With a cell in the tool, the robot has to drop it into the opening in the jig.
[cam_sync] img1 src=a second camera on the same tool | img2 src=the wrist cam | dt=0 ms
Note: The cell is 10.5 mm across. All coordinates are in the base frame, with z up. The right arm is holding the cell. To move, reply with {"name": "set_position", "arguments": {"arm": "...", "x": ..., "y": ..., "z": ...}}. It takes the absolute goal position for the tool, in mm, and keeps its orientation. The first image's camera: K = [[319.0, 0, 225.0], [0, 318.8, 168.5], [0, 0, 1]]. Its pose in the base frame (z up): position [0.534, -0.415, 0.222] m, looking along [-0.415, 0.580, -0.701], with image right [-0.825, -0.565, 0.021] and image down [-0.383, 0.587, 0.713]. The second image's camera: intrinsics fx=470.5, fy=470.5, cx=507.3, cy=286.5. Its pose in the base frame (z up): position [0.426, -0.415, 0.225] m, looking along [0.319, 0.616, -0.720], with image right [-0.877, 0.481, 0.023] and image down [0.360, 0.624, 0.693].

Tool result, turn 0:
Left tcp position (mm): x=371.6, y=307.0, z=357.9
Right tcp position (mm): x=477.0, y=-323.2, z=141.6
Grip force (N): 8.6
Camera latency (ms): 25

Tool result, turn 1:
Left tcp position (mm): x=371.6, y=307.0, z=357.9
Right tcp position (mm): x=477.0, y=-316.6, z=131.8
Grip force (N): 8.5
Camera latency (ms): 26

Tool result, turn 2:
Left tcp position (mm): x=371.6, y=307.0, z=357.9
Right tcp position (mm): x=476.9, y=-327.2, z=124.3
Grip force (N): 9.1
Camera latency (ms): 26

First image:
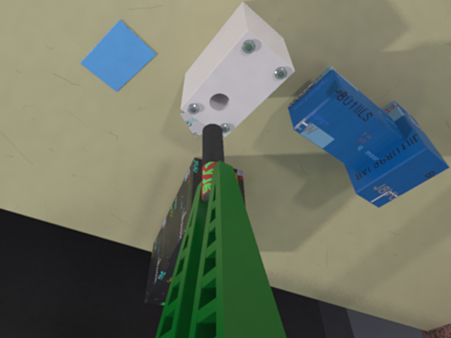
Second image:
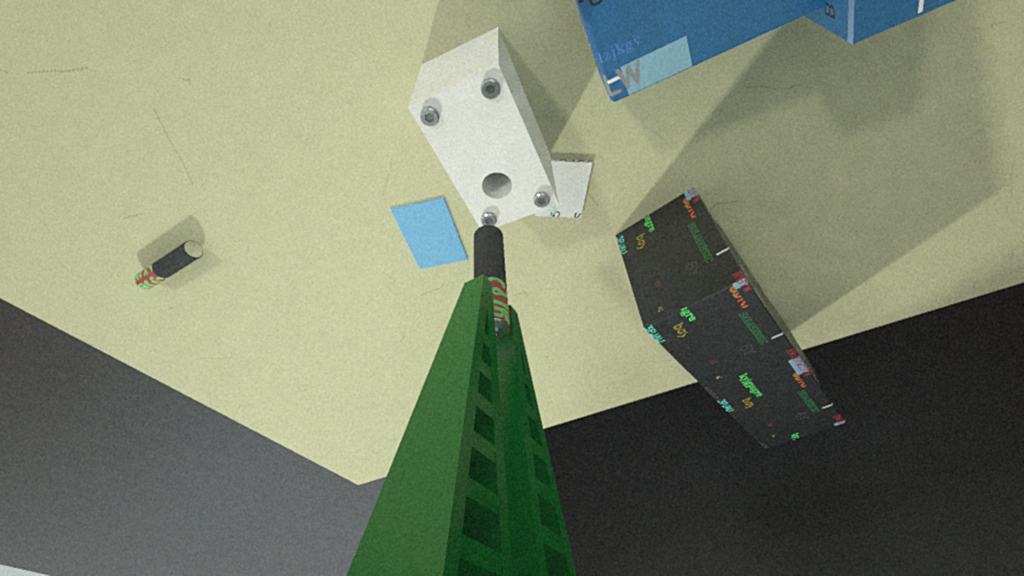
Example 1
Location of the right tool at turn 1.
x=477.0, y=-316.6, z=131.8
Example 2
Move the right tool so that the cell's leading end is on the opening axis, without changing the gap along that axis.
{"name": "set_position", "arguments": {"arm": "right", "x": 472.7, "y": -328.0, "z": 124.3}}
